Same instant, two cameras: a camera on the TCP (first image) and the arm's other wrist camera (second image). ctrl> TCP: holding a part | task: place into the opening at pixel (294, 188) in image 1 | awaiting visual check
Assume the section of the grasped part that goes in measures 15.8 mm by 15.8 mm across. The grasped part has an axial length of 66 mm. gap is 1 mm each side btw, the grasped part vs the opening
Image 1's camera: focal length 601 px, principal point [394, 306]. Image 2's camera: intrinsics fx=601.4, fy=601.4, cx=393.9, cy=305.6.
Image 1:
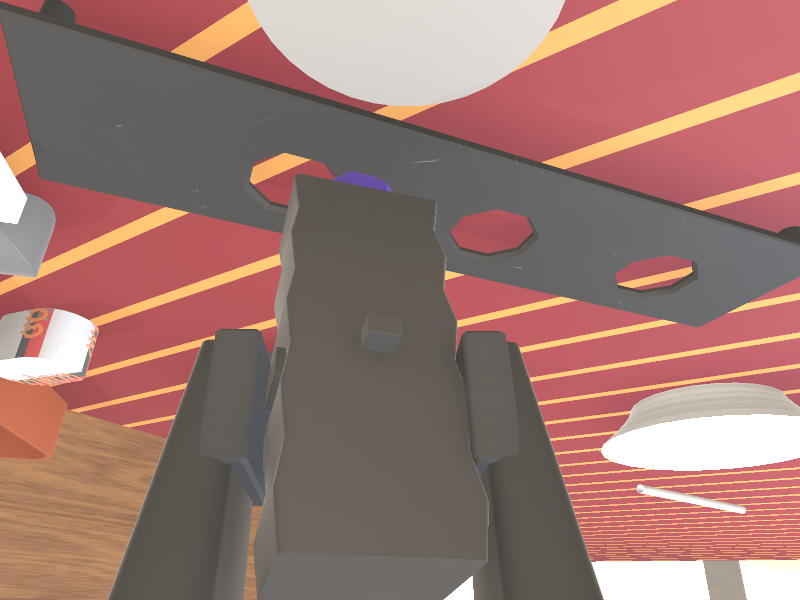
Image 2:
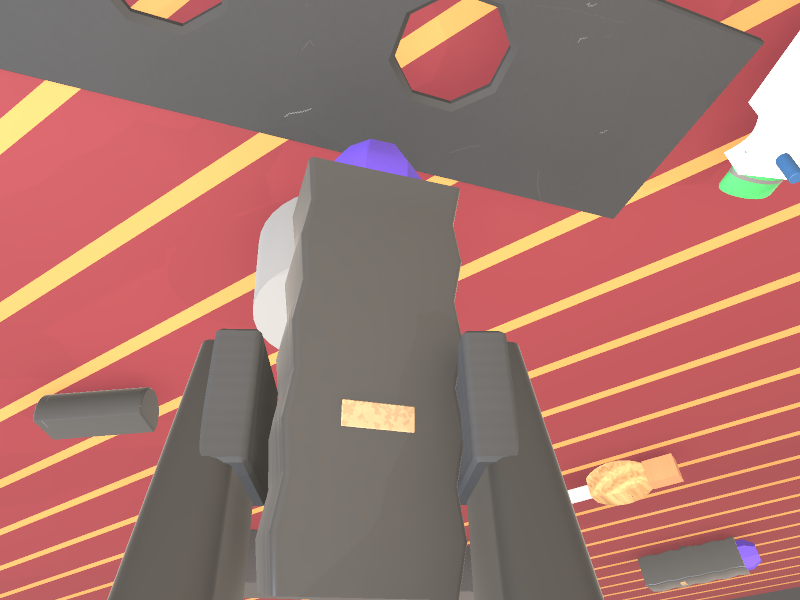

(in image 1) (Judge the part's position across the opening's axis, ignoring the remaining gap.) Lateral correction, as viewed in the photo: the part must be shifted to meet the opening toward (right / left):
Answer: Left
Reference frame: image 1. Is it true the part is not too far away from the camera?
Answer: Yes
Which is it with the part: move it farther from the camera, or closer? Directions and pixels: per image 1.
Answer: Move it farther from the camera, 14.3 mm.
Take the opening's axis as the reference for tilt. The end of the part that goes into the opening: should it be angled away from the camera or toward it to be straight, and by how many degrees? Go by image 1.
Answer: Toward the camera, 14°
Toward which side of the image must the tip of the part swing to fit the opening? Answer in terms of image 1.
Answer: Right
